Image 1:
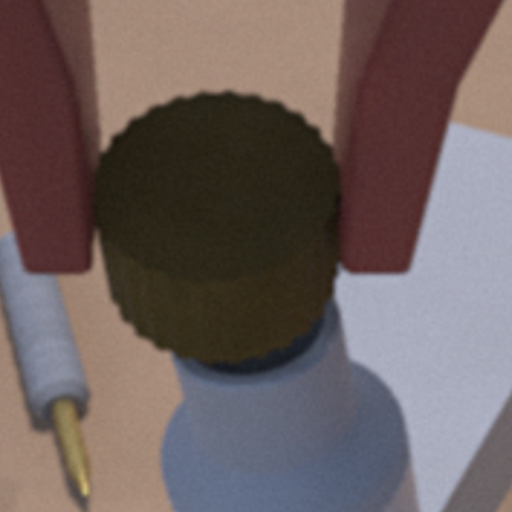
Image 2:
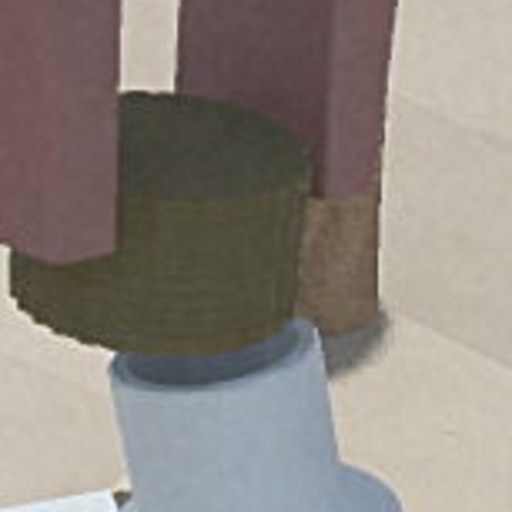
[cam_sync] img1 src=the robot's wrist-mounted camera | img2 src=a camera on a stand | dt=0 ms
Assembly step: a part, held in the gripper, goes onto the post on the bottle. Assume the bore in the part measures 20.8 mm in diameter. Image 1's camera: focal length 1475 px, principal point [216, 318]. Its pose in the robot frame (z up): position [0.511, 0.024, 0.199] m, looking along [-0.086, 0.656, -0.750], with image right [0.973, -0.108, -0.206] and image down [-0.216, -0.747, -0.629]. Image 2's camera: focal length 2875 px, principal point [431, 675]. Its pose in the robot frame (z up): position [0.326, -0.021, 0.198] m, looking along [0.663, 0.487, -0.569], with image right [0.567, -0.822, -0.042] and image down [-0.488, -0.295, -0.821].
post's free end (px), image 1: [253, 324]
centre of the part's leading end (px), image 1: [222, 266]
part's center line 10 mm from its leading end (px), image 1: [217, 208]
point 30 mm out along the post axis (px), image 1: [199, 100]
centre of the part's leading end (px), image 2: [152, 294]
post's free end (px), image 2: [212, 349]
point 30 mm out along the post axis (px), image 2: [153, 24]
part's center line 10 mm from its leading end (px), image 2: [160, 189]
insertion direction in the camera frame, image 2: [0.13, 0.86, 0.48]
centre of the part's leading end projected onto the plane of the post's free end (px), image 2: [164, 352]
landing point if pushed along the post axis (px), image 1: [232, 303]
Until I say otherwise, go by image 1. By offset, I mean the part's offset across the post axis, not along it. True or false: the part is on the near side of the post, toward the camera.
False
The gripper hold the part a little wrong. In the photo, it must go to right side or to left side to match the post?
Right side
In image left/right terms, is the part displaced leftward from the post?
Yes
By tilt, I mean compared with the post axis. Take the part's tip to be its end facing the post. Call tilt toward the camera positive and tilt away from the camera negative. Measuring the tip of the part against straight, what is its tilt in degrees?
-14°
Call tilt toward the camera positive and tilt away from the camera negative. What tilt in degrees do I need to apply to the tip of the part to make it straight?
+14°
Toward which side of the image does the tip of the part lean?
Left
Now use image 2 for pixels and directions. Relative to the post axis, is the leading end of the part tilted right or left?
left
